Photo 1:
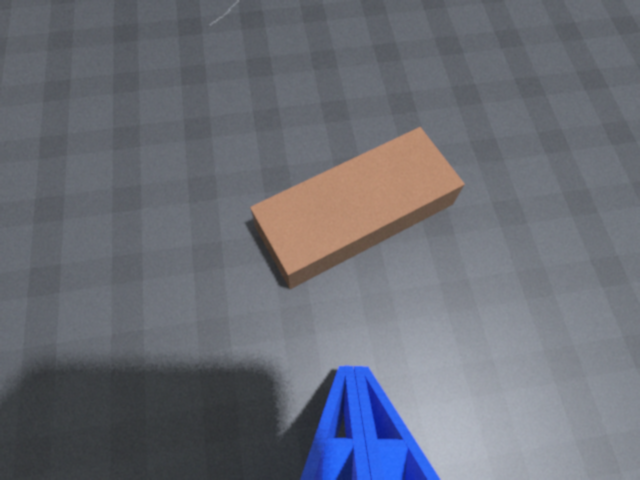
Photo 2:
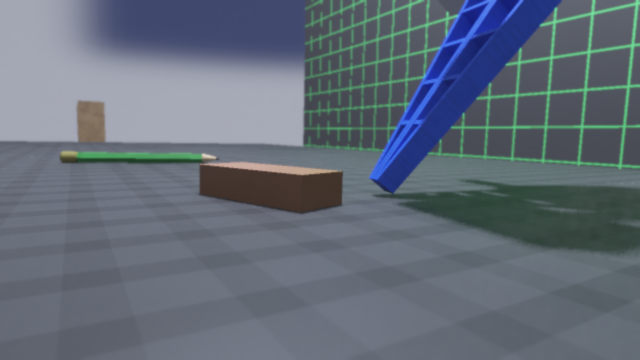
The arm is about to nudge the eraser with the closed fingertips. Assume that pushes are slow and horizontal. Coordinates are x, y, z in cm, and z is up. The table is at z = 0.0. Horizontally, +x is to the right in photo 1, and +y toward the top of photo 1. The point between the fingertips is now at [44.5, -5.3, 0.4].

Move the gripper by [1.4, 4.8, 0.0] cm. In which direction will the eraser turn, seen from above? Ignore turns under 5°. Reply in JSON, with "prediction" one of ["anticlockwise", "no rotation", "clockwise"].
{"prediction": "anticlockwise"}

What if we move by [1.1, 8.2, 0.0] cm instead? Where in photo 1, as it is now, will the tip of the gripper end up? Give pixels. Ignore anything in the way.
[379, 116]
